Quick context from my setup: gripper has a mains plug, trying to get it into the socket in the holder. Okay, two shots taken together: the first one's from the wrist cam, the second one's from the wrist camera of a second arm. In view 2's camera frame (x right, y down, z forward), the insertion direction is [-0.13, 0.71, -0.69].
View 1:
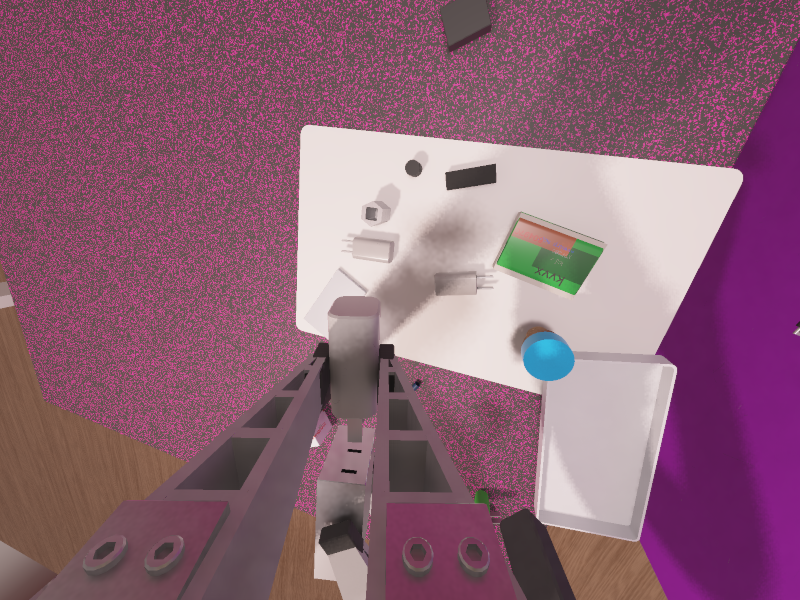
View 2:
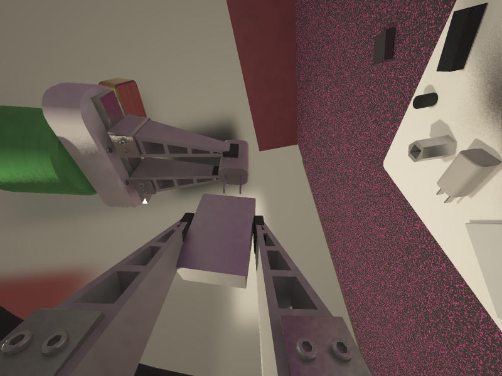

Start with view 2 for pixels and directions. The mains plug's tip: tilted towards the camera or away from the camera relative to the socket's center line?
Towards
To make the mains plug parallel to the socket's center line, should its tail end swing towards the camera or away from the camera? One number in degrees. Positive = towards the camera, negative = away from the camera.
4
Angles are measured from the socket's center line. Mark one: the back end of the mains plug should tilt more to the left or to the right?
right
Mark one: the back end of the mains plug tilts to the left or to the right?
left
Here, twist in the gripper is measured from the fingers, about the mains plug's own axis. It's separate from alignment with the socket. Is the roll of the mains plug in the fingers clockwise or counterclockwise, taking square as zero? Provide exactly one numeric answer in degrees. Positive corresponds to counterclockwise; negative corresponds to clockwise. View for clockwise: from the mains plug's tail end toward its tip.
0
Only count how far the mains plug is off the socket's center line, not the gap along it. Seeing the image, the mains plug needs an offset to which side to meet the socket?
The left
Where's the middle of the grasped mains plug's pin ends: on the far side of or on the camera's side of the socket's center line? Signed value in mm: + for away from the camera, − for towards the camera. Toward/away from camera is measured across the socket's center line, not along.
-2
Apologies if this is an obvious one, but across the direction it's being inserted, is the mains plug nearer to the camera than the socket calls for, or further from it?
nearer
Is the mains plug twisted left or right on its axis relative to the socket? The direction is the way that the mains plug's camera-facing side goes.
Right
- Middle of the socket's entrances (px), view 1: (351, 460)
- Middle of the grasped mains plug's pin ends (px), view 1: (356, 431)
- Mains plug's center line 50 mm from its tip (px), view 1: (355, 333)
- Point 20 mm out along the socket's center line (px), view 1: (354, 421)
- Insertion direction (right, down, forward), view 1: [-0.08, 0.98, 0.20]
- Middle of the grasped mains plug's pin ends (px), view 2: (232, 191)
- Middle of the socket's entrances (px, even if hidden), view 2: (221, 202)
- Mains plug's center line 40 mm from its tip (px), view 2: (234, 161)
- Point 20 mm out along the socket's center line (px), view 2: (227, 183)
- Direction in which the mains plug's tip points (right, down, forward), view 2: [-0.01, 0.69, -0.72]
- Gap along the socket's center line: 11 mm
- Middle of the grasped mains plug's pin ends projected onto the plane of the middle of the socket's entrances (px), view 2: (229, 202)
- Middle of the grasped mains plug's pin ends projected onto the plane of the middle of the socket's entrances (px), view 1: (355, 452)
